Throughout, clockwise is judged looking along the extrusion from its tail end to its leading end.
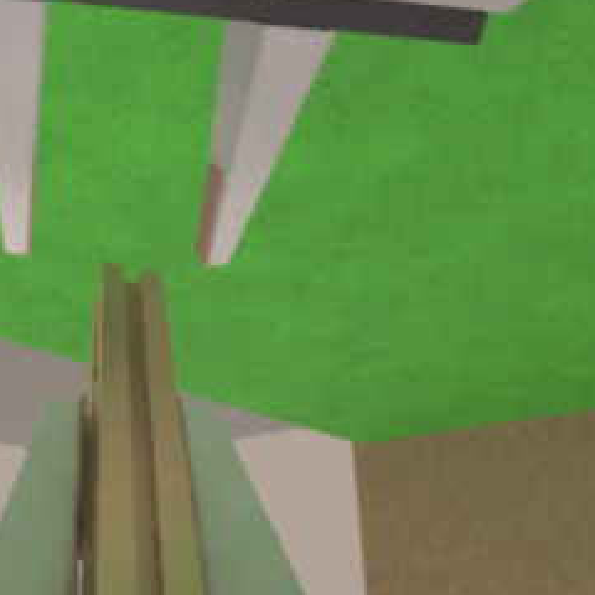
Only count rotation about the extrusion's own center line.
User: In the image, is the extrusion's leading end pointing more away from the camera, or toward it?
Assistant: away
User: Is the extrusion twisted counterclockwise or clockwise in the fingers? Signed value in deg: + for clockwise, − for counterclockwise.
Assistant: +11
